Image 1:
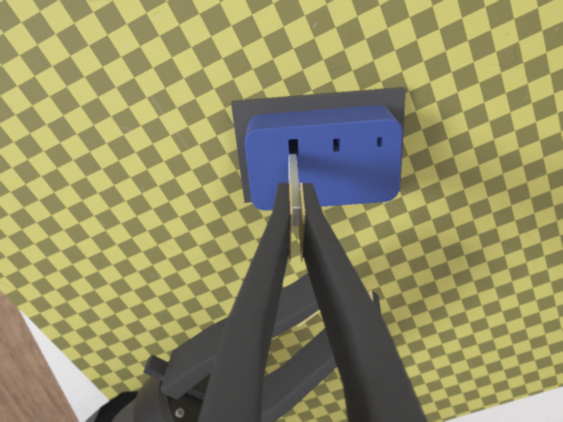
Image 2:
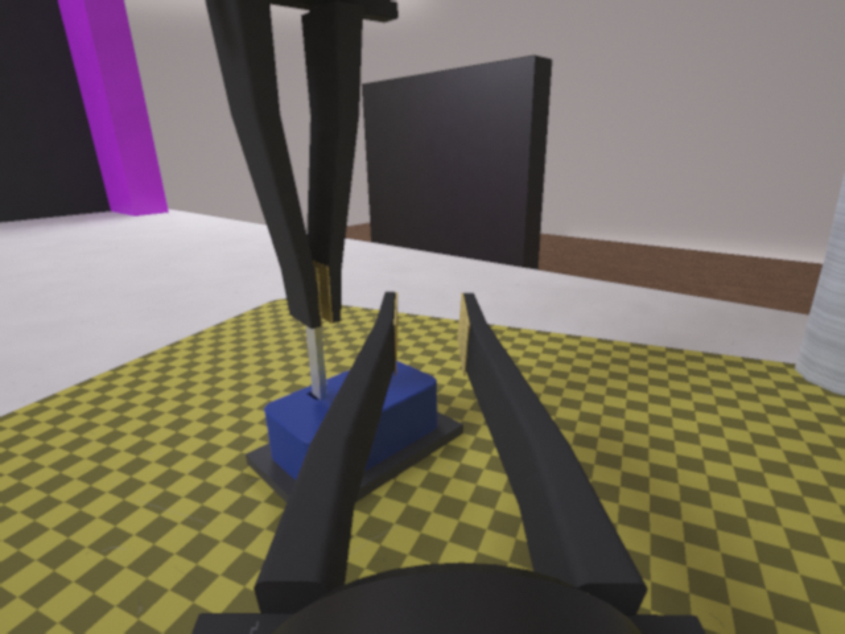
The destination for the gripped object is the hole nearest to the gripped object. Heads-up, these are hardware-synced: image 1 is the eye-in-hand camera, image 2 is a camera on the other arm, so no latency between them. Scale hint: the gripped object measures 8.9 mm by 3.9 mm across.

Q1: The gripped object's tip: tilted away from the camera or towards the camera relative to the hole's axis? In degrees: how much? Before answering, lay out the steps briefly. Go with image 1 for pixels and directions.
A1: Tip at (292, 162)
50 mm back along its center line: (295, 211)
If it were straight, that would be at (295, 207)
The difference has a component of 4.0 px away from the camera
At about 2.16 px/mm, that's 4.0 / 2.16 = 1.9 mm
Its back end leans asin(1.9 / 50) = 2° that way, so its tip points towards the camera
Final answer: Towards, 2 deg

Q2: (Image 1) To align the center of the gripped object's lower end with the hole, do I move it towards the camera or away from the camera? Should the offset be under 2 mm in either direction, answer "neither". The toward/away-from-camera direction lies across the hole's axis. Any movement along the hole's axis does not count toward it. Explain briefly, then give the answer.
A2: Image 1: tip at (292, 162), hole at (293, 148)
Image 2: tip at (320, 395), hole at (315, 395)
Let g be the gap along the axis, d the offset away from image 1's camera, and s the offset to the right in image 1
s ≈ -1.2 mm
In image 1 it looks 6.7 mm out along the axis: 0.34 g + 0.94 d + 0.01 s = 6.7
In image 2 it looks -0.5 mm out along the axis: 0.88 g - 0.41 d + 0.24 s = -0.5
Solving: g = 2.6 mm, d = 6.2 mm
Final answer: Towards
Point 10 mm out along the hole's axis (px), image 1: (294, 155)
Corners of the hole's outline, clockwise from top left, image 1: (287, 139), (298, 138), (299, 157), (289, 158)
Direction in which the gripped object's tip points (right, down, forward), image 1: [0.00, -0.50, 0.86]
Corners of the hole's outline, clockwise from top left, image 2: (305, 393), (314, 390), (325, 396), (316, 400)
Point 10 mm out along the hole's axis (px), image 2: (313, 377)
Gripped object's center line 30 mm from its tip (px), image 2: (314, 338)
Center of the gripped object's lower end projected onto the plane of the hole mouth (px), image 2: (320, 400)
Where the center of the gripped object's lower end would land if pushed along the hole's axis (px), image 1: (292, 160)
